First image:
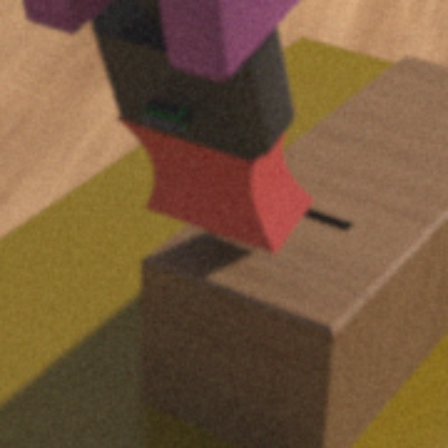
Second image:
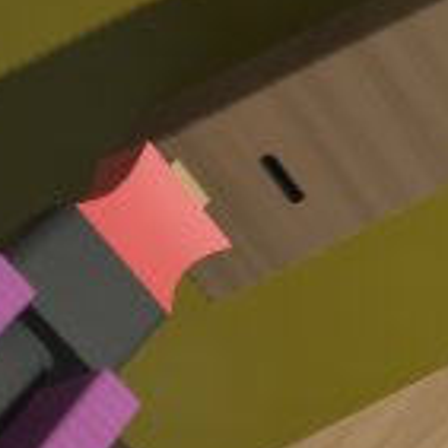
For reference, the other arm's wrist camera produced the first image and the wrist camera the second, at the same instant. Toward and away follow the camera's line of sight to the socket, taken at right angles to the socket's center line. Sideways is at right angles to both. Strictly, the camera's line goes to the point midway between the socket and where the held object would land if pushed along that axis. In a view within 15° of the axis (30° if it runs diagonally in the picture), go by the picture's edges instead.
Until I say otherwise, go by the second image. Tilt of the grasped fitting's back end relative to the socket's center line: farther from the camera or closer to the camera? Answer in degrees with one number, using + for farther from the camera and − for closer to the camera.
16
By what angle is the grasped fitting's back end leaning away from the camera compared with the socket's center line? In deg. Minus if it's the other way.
16
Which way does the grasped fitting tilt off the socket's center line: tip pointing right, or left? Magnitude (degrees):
right, 12°
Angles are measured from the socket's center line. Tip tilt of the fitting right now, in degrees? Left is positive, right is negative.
-12°
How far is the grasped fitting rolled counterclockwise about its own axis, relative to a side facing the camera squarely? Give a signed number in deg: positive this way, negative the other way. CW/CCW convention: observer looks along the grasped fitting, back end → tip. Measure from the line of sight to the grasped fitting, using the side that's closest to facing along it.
-18
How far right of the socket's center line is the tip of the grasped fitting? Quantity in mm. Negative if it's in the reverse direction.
-9.9
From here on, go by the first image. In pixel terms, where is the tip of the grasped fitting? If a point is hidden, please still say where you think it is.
(236, 236)
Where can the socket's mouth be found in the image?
(320, 217)
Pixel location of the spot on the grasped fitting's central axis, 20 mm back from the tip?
(204, 108)
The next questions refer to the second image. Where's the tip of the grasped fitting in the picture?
(190, 181)
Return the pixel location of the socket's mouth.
(282, 179)
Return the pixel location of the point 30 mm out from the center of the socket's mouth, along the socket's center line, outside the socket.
(232, 295)
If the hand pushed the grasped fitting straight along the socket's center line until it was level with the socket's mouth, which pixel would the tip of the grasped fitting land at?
(191, 179)
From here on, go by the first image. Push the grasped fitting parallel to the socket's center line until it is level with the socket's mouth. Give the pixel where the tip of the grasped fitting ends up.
(236, 239)
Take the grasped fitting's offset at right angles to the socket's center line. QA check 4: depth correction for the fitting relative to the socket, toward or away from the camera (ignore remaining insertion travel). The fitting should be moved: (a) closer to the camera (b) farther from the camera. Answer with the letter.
b
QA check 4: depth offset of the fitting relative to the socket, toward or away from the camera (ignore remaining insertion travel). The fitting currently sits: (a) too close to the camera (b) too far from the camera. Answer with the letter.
a
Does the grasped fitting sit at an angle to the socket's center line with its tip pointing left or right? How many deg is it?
right, 10°
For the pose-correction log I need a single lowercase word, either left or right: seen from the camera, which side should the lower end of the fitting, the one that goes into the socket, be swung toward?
left
